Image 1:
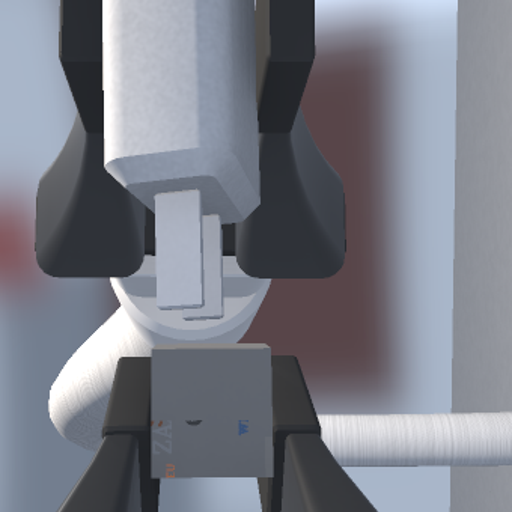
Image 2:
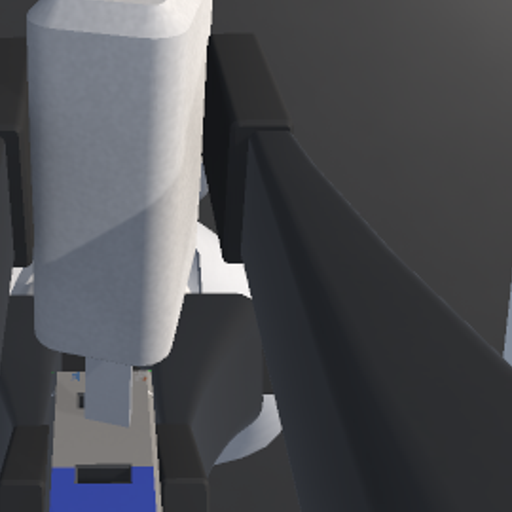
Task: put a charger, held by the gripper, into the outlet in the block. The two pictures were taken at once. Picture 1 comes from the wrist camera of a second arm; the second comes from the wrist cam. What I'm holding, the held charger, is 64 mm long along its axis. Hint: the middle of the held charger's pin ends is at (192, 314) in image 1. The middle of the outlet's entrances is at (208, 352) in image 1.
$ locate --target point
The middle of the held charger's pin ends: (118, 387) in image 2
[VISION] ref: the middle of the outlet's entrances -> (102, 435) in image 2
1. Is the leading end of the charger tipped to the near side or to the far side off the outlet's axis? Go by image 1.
Far side
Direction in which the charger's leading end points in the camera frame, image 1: [0.02, 1.00, -0.06]
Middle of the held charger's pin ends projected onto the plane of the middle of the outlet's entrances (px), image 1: (192, 350)
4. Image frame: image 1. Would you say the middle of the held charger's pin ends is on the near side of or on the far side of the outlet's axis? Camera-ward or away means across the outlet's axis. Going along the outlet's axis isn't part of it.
Near side
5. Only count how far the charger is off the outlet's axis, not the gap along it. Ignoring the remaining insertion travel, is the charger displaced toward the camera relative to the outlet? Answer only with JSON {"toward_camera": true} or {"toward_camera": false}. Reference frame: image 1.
{"toward_camera": true}
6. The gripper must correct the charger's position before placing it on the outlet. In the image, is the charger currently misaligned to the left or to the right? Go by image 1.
To the left
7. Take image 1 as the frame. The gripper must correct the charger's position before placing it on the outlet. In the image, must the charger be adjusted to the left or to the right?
To the right
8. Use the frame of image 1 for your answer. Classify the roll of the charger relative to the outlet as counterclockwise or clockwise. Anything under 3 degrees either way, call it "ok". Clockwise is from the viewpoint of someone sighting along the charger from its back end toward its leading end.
Clockwise
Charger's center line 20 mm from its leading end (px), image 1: (189, 179)
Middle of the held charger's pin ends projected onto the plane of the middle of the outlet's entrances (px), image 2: (118, 413)
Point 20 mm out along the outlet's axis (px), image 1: (206, 222)
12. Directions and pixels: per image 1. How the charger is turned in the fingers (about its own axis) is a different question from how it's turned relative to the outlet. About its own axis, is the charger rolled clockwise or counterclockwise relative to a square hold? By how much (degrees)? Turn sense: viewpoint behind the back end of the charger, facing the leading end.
Clockwise, 15 degrees
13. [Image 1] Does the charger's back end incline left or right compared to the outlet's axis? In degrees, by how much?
Left, 1 degree
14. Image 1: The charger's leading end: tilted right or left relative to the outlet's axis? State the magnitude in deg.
Right, 1 degree
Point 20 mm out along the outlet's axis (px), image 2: (102, 329)
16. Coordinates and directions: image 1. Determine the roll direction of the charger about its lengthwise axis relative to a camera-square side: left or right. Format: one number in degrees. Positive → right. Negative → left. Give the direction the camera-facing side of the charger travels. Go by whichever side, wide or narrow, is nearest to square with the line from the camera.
-15
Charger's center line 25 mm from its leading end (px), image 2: (121, 246)
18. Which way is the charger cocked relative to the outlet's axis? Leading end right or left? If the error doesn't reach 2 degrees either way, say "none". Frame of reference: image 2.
none
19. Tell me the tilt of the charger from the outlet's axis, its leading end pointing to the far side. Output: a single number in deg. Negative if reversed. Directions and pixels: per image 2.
-2
